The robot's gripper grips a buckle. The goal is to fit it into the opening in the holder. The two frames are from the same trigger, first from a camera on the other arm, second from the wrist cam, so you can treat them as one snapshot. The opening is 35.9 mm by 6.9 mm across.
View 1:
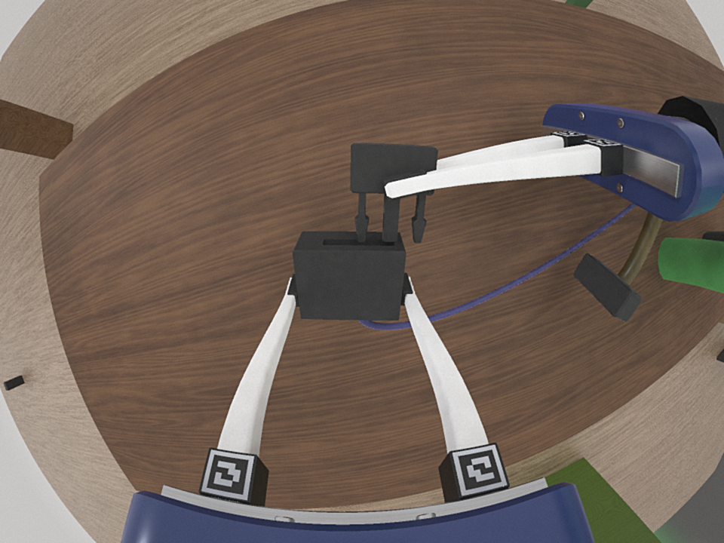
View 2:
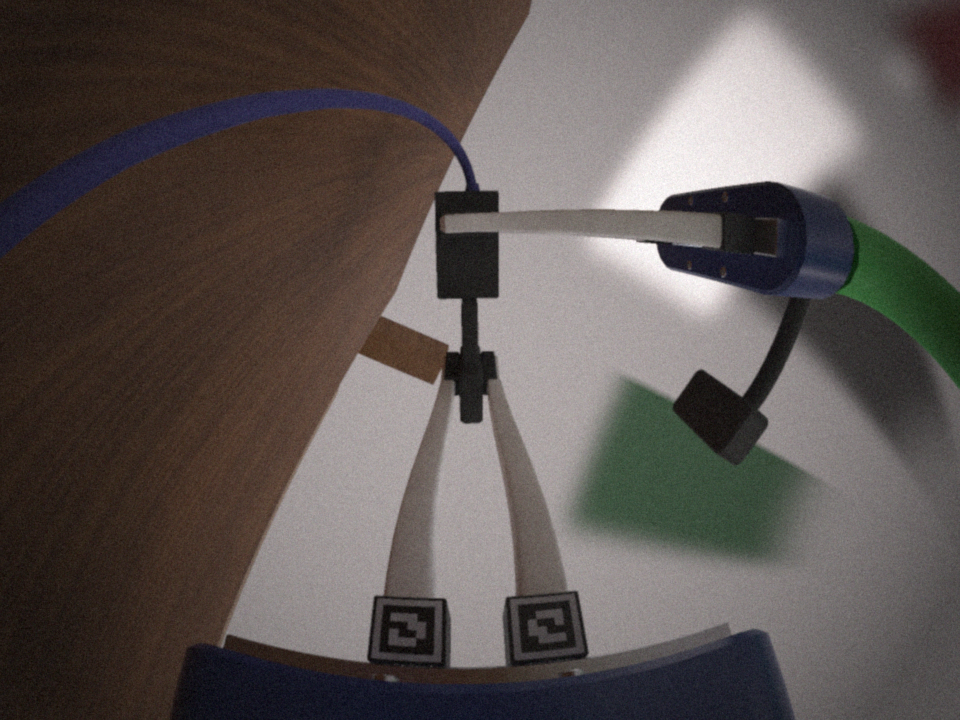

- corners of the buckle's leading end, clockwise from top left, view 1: (358, 236), (419, 237), (421, 243), (358, 242)
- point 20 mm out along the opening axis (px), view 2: (474, 333)
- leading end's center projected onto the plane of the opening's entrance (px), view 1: (389, 241)
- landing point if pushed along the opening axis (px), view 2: (469, 296)
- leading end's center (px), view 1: (389, 239)
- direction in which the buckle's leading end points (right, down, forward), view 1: [-0.01, 0.86, 0.52]
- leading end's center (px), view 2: (469, 298)
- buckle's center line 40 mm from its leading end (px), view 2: (470, 388)

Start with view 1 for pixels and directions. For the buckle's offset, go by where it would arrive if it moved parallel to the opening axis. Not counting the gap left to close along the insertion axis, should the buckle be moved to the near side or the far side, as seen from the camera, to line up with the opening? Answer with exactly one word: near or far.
near

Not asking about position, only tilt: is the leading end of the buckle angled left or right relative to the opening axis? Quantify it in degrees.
0°
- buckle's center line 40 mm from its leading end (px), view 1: (393, 161)
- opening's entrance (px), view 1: (358, 242)
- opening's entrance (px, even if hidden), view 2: (473, 291)
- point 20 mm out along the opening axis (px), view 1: (359, 204)

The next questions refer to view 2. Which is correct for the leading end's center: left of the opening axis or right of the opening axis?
left

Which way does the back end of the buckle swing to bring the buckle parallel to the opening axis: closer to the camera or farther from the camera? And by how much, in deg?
0°
